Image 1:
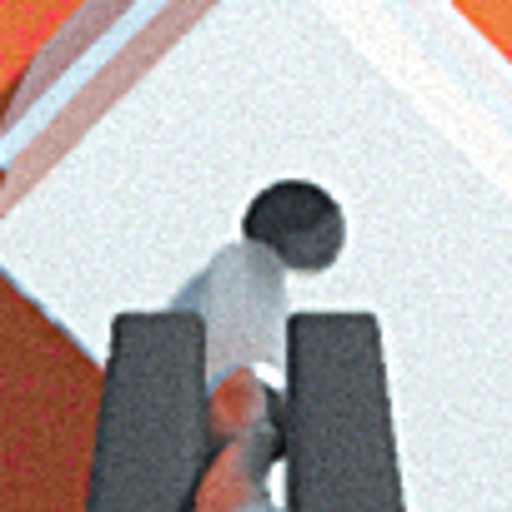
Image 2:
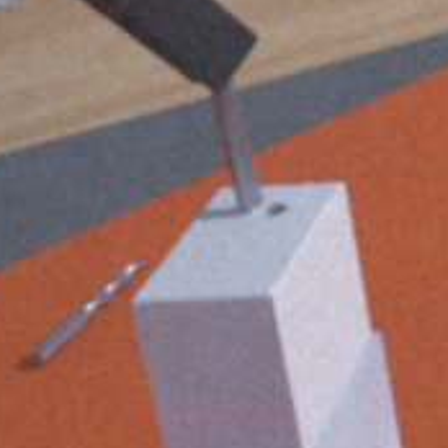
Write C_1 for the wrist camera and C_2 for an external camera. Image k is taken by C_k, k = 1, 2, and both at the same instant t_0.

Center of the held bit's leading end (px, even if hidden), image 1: (245, 276)
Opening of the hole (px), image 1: (292, 231)
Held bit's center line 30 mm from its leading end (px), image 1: (245, 449)
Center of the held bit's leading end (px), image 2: (250, 204)
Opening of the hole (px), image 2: (270, 210)
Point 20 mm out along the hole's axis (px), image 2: (248, 98)
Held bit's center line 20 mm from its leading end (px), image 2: (223, 94)
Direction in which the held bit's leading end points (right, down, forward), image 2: [0.12, 0.89, 0.44]
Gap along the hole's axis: 1.1 mm
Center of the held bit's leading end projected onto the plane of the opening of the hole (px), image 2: (251, 210)
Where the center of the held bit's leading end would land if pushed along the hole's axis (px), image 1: (245, 272)
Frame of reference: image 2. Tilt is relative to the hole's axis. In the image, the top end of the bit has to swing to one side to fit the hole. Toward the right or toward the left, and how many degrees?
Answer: Toward the right, 2°
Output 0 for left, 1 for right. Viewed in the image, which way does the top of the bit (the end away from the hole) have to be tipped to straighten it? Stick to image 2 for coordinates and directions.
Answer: 1
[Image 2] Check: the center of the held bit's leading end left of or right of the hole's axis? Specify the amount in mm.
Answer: Left, 3.1 mm
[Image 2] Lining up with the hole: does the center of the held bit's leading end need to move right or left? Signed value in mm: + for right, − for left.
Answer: 3.1
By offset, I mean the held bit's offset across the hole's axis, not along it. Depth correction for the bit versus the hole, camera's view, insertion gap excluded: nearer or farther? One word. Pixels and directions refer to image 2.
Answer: nearer
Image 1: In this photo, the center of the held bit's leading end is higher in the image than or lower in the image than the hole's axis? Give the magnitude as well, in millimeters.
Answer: Lower, 2.3 mm
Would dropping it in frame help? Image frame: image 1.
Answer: No
